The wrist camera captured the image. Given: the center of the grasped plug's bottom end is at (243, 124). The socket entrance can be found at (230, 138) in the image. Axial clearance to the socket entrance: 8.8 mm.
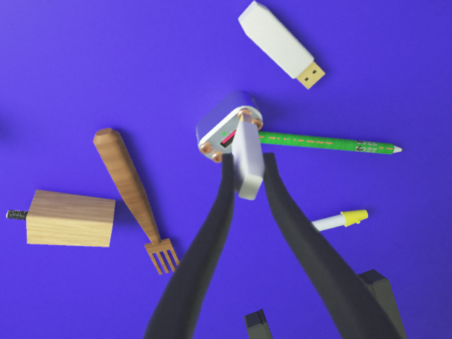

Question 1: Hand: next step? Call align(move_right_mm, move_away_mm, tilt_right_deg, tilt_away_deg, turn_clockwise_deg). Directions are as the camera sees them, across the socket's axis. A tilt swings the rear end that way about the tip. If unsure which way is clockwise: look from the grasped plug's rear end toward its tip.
align(-8.3, 12.5, 6, 9, 30)
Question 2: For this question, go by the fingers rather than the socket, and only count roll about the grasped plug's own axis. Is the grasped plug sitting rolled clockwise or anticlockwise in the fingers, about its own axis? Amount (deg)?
Clockwise, 17 degrees
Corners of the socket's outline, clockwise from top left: (219, 143), (235, 129), (241, 134), (225, 148)
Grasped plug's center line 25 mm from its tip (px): (245, 149)
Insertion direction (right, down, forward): [-0.15, -0.64, 0.76]
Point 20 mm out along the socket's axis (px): (236, 162)
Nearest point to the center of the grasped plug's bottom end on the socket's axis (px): (233, 148)
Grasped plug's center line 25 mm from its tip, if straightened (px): (253, 155)
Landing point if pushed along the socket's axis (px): (239, 115)
